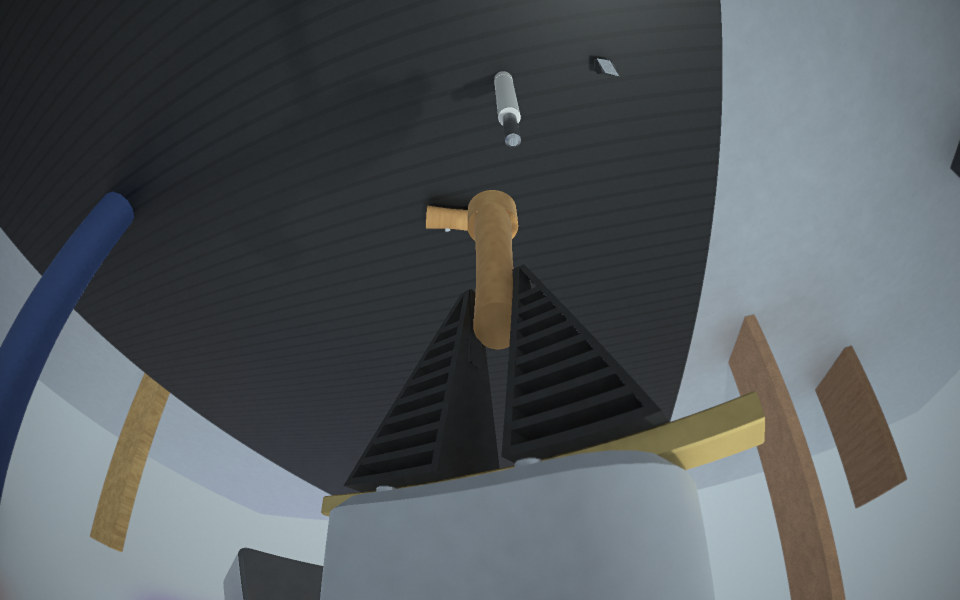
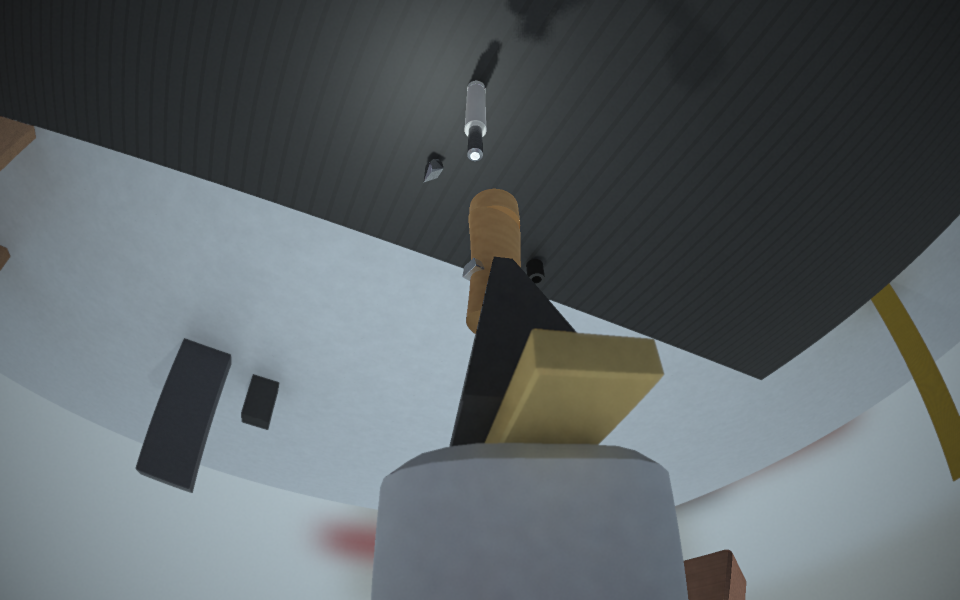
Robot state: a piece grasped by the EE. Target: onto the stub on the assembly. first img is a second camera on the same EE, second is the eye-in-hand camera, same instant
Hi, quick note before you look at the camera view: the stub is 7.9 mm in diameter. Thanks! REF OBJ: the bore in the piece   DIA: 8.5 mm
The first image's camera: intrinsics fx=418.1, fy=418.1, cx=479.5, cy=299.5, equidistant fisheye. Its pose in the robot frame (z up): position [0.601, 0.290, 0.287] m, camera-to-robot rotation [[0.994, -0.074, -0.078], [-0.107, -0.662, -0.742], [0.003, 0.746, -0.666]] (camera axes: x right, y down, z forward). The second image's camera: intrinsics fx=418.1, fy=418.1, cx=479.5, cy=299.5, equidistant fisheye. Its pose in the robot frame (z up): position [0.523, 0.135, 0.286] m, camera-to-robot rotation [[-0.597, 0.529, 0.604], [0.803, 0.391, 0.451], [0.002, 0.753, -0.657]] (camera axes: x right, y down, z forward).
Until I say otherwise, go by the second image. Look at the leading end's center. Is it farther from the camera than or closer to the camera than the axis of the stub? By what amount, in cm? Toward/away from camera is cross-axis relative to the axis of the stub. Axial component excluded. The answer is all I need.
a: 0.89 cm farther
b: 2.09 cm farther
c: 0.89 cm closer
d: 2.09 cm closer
c
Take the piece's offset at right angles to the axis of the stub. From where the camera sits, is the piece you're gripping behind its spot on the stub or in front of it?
In front
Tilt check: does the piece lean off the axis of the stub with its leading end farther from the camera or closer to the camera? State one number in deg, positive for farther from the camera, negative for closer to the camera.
-0.4
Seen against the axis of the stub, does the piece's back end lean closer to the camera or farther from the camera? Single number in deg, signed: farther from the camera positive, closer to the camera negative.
0.4
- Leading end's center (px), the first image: (492, 209)
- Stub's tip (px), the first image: (513, 142)
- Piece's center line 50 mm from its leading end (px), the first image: (496, 309)
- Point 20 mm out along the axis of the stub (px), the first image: (516, 161)
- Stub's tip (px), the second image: (475, 156)
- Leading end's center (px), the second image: (493, 208)
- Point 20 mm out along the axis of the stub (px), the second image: (474, 177)
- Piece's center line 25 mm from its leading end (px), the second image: (496, 252)
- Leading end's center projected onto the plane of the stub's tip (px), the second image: (490, 140)
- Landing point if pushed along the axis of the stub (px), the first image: (489, 142)
